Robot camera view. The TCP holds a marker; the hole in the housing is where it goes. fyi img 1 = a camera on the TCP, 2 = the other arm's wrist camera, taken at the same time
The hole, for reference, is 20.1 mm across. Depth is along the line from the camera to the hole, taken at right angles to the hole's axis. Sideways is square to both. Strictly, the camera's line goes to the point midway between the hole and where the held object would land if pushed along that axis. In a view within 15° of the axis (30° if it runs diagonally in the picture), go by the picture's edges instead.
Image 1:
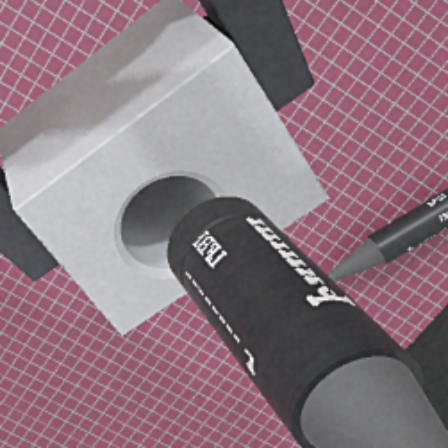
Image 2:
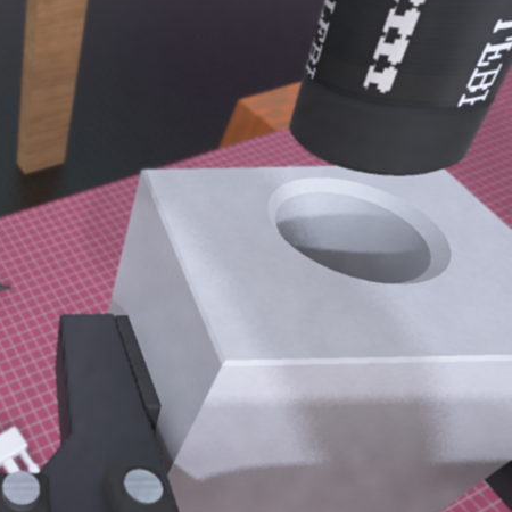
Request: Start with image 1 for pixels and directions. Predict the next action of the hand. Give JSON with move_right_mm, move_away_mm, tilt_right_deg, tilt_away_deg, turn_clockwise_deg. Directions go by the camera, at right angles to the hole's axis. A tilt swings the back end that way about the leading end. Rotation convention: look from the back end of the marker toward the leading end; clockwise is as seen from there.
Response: {"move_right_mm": -5.1, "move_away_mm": 1.2, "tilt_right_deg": -5, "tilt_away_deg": -4, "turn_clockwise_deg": 0}
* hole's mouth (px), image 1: (172, 226)
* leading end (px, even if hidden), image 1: (214, 241)
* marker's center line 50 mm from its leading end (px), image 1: (360, 409)
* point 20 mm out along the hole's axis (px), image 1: (200, 274)
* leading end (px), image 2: (370, 141)
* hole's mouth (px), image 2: (354, 225)
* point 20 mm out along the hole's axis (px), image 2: (431, 97)
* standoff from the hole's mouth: 15 mm
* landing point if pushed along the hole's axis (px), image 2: (321, 229)
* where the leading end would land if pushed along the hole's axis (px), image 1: (193, 208)
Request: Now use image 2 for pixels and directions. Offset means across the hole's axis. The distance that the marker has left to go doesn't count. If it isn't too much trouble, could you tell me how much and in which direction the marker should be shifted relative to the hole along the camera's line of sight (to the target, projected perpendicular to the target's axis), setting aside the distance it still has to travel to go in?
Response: 4 mm away from the camera
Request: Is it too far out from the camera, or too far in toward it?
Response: Too far in toward the camera, 4 mm.
